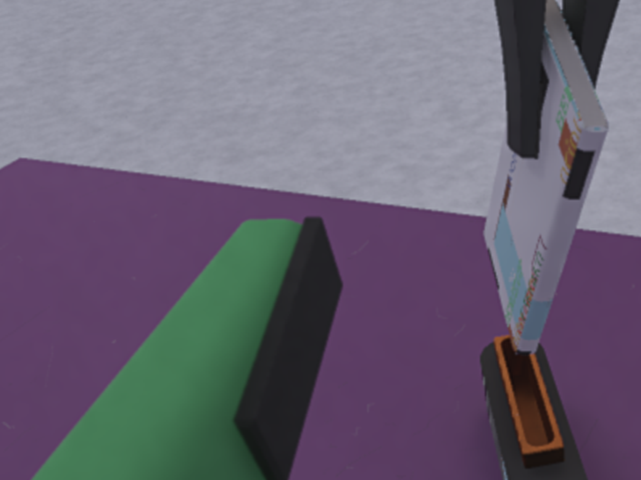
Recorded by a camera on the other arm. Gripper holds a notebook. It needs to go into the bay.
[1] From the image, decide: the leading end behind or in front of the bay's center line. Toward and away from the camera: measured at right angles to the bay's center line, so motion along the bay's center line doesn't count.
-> behind

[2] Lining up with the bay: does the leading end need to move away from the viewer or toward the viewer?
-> toward

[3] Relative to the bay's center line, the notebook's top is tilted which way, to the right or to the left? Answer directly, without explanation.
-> right

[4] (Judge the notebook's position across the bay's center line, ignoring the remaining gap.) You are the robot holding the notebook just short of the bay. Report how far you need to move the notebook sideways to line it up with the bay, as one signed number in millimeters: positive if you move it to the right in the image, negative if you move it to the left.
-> +2.3 mm

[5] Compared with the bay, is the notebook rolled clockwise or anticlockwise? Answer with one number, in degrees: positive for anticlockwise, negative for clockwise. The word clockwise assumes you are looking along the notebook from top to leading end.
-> 3

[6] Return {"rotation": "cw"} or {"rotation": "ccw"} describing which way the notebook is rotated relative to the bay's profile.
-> {"rotation": "ccw"}

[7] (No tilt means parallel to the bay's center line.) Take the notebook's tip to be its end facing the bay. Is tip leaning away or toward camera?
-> away

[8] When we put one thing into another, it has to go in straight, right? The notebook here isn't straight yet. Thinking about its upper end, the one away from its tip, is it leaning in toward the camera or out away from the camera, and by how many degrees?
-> In toward the camera, 15 degrees.
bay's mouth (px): (525, 387)
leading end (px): (508, 289)
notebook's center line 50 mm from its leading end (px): (536, 179)
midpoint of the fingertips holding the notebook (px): (544, 154)
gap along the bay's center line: 31.3 mm
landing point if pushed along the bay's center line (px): (516, 358)
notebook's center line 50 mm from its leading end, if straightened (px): (493, 156)
